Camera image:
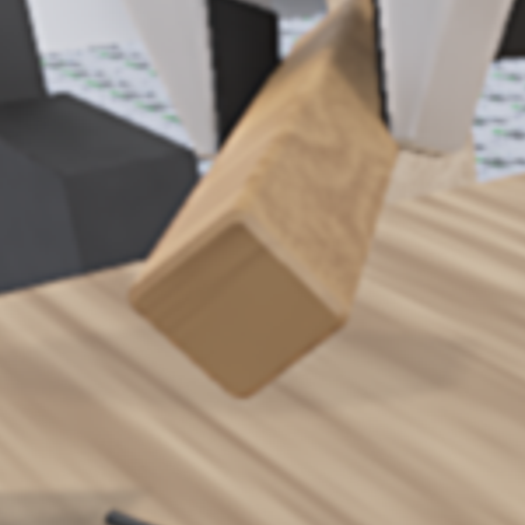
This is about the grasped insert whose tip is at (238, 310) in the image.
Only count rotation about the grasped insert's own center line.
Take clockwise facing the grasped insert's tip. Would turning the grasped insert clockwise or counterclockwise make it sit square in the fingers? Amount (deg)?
28 degrees clockwise
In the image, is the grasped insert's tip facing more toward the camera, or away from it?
Toward
